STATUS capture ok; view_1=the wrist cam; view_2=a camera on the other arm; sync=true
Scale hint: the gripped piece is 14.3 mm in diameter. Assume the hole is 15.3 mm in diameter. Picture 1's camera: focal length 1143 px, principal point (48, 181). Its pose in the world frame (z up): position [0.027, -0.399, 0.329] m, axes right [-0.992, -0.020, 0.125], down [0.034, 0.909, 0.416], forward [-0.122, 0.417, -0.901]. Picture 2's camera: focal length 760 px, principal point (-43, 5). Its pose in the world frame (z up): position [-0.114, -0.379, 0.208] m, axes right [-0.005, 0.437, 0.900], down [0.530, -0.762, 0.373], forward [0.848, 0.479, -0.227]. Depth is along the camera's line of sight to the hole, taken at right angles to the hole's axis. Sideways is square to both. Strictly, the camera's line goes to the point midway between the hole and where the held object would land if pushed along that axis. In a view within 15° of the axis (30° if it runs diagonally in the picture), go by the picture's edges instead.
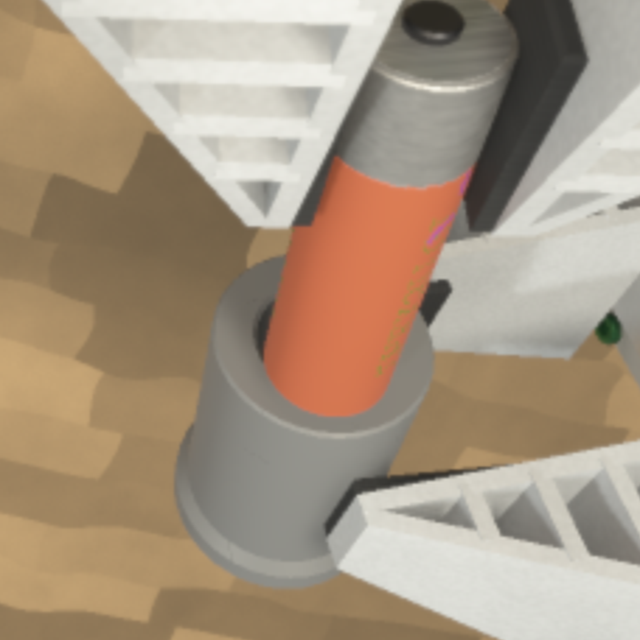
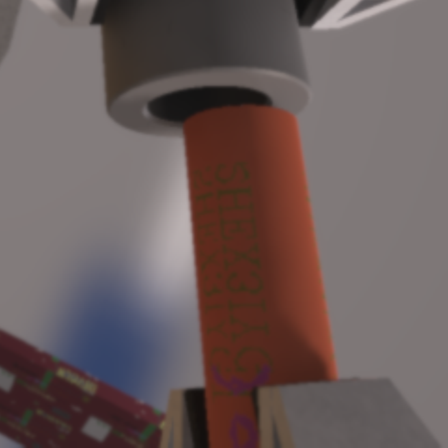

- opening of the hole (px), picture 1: (322, 337)
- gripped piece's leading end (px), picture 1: (325, 364)
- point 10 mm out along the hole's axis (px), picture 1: (338, 288)
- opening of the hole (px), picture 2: (206, 108)
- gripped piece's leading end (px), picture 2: (238, 122)
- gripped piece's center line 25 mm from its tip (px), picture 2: (263, 325)
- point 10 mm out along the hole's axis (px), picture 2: (215, 183)
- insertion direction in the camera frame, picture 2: [0.03, -0.89, 0.46]
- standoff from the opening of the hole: 1.4 mm
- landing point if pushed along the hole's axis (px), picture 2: (236, 112)
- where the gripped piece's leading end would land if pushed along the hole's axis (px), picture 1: (323, 370)
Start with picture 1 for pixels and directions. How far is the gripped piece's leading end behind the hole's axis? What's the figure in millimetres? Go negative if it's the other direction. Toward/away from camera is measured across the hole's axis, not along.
-4.3
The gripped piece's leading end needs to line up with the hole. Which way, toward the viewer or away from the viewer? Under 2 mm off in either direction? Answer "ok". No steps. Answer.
away
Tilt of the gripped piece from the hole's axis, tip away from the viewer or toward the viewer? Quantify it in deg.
toward, 1.5°
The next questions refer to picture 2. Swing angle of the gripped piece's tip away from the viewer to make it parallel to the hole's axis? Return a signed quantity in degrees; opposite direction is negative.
-0.7
